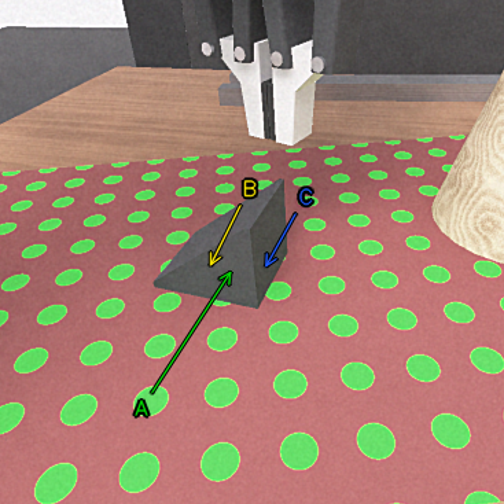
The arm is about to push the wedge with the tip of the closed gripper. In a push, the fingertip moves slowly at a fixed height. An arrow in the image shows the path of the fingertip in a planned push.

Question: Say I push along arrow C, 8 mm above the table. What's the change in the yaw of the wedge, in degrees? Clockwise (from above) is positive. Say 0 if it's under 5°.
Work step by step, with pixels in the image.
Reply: The push goes from [295, 213] to [266, 265].
In the image, it goes mostly down.
The center of mass is at [234, 247]. Projected to the push's height, it's at [235, 257].
The push's line passes right of the center of mass.
Pushing down, right of the center of mass, turns it clockwise.
Answer: 41
